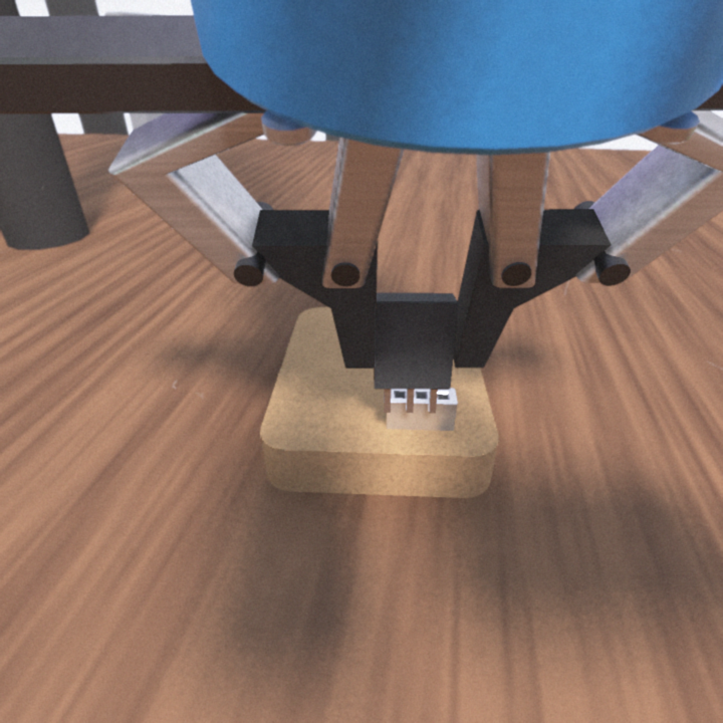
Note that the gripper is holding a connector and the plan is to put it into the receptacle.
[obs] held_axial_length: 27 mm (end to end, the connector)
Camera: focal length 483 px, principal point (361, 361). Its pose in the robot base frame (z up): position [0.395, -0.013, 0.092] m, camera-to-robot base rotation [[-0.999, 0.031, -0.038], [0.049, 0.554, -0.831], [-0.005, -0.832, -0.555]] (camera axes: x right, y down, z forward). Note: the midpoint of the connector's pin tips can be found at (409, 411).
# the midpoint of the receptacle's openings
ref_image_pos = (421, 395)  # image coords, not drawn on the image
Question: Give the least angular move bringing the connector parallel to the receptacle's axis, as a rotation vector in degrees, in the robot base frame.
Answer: [-8, 1, 0]
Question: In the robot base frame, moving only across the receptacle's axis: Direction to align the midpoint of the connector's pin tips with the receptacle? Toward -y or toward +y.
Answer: -y
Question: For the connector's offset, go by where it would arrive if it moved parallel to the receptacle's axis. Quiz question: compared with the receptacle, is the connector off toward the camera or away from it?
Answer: Toward it
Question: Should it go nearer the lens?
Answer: No
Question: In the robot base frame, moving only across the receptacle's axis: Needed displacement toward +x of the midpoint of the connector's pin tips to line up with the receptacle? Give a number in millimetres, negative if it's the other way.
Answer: -3.7
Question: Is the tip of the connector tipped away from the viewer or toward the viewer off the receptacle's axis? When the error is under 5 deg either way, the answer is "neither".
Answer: toward
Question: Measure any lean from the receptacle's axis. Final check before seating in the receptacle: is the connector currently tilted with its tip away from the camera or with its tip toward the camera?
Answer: It is tilted with its tip 8.0° toward the camera.
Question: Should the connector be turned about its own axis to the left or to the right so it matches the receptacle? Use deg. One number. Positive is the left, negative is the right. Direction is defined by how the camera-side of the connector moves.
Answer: 2.7
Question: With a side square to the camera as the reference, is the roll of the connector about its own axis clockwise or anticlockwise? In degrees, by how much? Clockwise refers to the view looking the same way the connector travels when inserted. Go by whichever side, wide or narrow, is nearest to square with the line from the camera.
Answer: 6.5 deg anticlockwise
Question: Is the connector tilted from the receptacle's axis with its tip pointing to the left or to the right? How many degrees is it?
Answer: 0.5 deg right
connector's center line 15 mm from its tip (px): (412, 350)
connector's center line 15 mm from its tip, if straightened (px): (412, 355)
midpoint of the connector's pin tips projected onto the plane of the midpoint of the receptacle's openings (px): (409, 412)
